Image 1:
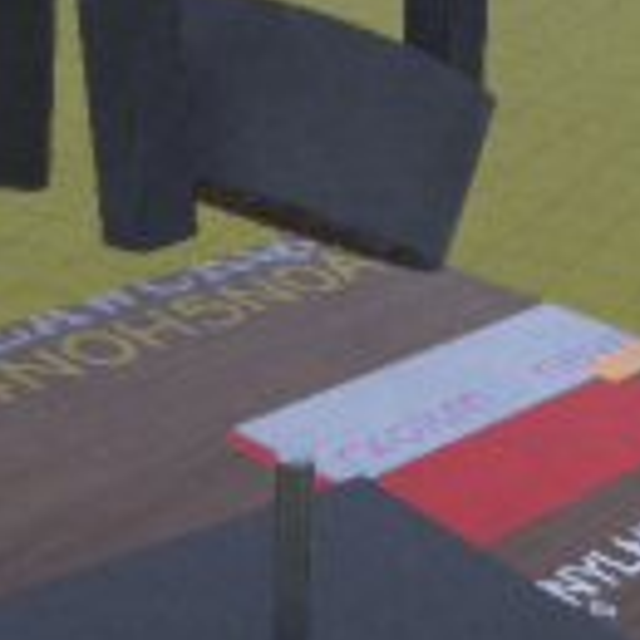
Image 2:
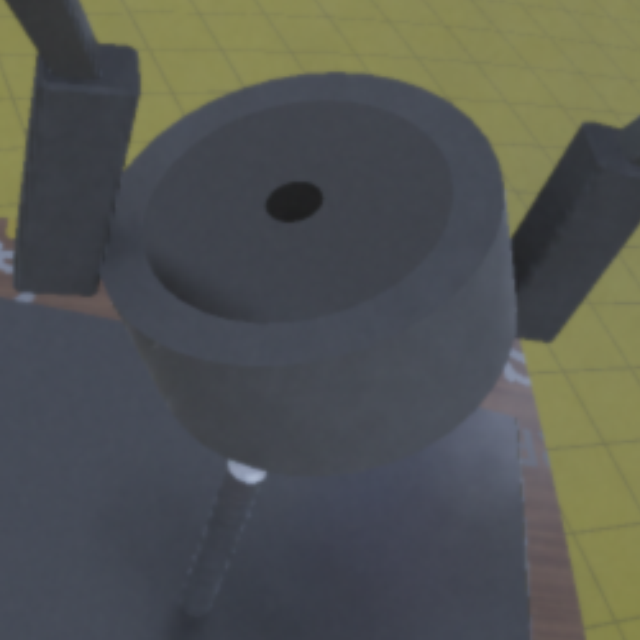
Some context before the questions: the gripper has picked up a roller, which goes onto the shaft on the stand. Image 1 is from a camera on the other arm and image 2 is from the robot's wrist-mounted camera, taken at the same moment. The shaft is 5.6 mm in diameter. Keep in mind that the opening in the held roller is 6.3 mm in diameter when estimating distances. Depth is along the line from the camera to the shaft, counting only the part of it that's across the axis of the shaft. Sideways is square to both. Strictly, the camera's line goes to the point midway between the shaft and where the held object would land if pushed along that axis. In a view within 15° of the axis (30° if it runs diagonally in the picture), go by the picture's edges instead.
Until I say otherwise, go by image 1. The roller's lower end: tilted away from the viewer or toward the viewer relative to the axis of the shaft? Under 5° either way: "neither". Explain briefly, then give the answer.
If it were straight, the roller would be seen about 71° from end-on
It's seen about 93° from end-on
Its rear end leans 93 - 71 = 22° away from the viewer, so its lower end points toward the viewer
Answer: Toward
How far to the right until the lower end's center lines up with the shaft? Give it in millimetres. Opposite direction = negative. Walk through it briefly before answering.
Lower end at [275, 219], shaft at [295, 450]
Gap along the axis ≈ 32.2 mm
Pushed straight on, it lands at [269, 448]
Its miss has a component of 27.0 px to the left
Scale that way ≈ 7.17 px/mm
Offset = 27.0 / 7.17 = 3.8 mm
Answer: 3.8
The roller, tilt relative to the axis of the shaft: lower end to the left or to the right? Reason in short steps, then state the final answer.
Lower end at [275, 219]
20 mm back along its center line: [324, 58]
If it were straight, that would be at [280, 53]
The difference has a component of 44.5 px to the right
At about 8.2 px/mm, that's 44.5 / 8.2 = 5.4 mm
Its rear end leans asin(5.4 / 20) = 16° that way, so its lower end points to the left
Answer: Left
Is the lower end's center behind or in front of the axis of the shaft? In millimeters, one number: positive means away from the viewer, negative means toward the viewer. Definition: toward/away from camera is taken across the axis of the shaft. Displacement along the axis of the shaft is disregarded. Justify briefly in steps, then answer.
Image 1: lower end at [275, 219], shaft at [295, 450]
Image 2: lower end at [331, 323], shaft at [248, 463]
Let g be the gap along the axis, d the offset away from image 1's camera, and s the offset to the right in image 1
s ≈ -3.8 mm
In image 1 it looks 28.8 mm out along the axis: 0.89 g + 0.45 d = 28.8
In image 2 it looks 19.5 mm out along the axis: 0.65 g - 0.68 d + 0.34 s = 19.5
Solving: g = 32.2 mm, d = 0.2 mm
Answer: 0.2
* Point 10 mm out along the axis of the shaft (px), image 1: [298, 383]
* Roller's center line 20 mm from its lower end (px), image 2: [296, 208]
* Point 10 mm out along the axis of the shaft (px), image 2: [265, 419]
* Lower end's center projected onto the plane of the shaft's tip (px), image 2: [266, 481]
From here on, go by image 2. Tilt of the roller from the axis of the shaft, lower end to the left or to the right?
Right
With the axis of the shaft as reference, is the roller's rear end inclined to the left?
Yes
